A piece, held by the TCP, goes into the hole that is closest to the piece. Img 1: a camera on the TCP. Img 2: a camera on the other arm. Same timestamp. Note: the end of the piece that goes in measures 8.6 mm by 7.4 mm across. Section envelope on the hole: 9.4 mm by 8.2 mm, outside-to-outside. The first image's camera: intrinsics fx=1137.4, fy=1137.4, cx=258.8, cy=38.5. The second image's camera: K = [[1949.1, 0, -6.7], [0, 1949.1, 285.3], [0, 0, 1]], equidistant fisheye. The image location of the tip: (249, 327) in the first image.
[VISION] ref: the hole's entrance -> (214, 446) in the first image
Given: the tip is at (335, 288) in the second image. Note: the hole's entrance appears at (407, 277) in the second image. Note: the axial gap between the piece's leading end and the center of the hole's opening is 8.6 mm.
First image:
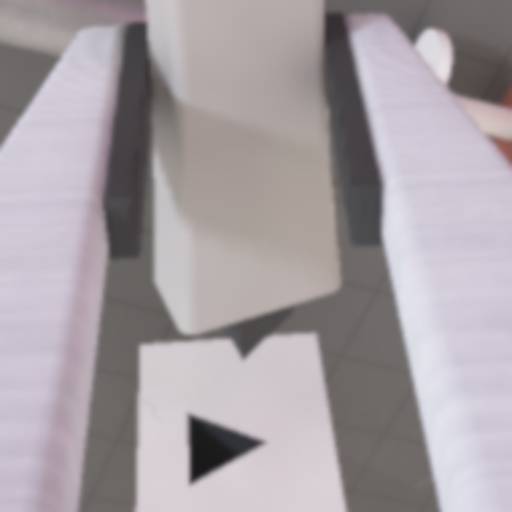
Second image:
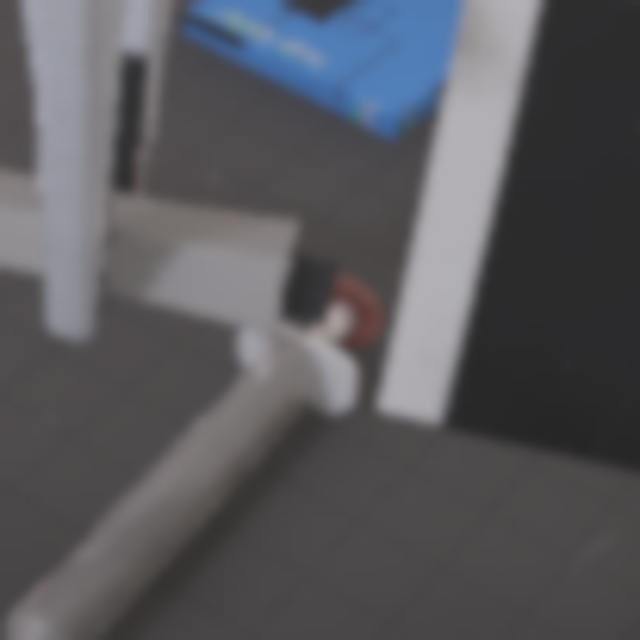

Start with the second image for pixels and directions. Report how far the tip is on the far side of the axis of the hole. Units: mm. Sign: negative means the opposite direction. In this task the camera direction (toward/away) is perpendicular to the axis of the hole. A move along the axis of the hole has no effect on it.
8

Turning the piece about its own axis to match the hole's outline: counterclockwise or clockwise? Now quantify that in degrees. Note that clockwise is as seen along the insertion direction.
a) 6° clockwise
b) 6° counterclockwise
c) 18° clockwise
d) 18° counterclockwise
c

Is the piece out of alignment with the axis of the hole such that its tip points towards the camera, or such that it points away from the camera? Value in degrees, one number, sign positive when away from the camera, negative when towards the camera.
1

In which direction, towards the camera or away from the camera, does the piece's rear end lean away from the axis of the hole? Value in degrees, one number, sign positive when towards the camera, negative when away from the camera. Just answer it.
1
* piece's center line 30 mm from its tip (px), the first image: (237, 78)
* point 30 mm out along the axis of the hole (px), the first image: (202, 206)
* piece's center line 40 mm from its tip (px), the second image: (30, 224)
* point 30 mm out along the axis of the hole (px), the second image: (169, 225)
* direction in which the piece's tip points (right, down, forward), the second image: [0.96, 0.21, -0.20]
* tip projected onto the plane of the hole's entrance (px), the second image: (401, 302)
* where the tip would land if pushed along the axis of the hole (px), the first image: (251, 388)

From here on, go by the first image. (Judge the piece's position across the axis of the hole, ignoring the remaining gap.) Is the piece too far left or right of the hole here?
right

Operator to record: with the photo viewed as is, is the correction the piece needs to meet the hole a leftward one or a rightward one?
Leftward

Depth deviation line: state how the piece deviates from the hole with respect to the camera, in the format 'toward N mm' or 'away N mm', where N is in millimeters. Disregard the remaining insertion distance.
away 7 mm

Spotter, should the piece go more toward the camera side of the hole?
Yes
